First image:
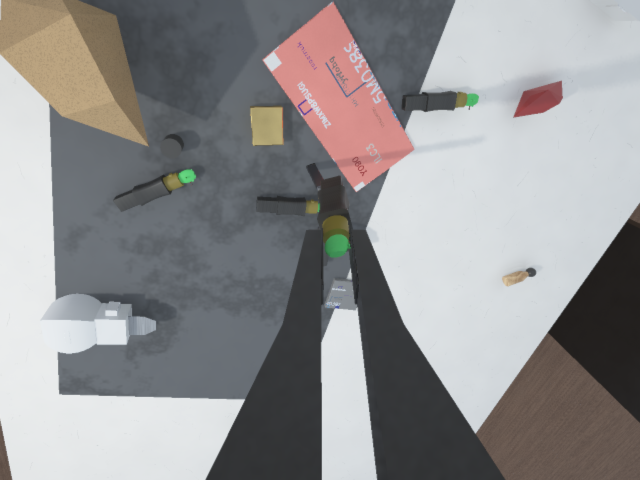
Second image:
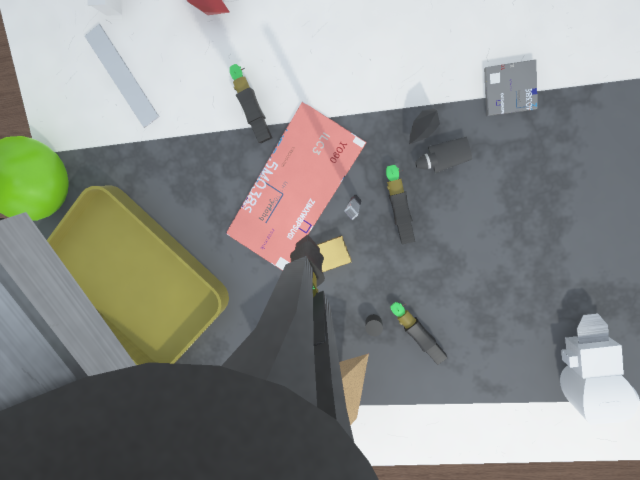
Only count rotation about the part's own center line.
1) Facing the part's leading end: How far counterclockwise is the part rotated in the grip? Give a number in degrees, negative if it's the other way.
-16

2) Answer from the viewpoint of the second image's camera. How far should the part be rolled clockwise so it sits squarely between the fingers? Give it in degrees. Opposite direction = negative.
16

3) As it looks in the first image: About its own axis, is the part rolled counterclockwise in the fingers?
Yes
